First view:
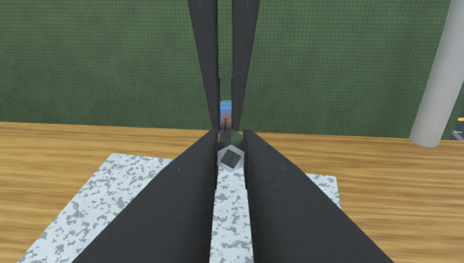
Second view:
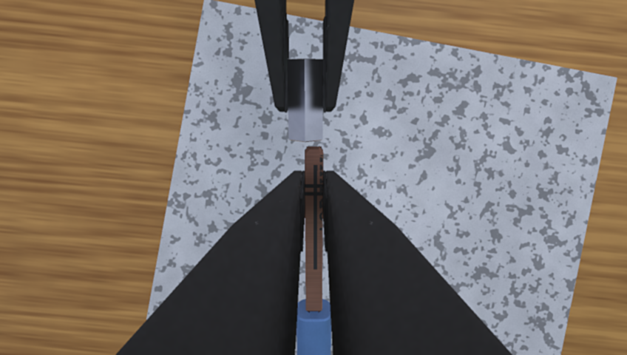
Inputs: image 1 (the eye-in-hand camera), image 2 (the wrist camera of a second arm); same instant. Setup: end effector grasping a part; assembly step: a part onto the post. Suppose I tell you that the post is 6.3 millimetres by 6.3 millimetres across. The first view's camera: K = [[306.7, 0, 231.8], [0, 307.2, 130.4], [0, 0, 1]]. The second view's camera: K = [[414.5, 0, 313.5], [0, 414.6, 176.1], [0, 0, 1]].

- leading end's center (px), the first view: [230, 140]
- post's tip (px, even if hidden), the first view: [225, 140]
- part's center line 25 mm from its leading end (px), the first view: [230, 158]
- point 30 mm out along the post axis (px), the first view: [224, 159]
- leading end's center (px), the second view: [306, 138]
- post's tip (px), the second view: [313, 147]
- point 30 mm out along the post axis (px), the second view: [313, 55]
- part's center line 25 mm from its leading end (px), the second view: [305, 60]
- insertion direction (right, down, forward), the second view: [0.00, 0.94, 0.34]
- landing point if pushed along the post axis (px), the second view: [306, 148]
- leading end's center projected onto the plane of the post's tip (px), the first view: [230, 138]
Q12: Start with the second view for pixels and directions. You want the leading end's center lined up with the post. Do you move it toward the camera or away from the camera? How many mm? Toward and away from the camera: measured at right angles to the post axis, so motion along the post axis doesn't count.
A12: away, 1.2 mm
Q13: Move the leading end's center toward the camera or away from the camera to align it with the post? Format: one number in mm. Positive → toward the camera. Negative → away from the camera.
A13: -1.2
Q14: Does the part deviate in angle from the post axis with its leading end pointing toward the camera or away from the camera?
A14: toward
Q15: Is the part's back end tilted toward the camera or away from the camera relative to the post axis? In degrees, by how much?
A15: away, 3 degrees
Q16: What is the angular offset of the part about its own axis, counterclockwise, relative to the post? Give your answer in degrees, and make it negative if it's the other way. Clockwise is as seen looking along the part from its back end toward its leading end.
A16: -31
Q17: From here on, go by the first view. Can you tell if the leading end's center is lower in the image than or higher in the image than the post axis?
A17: higher
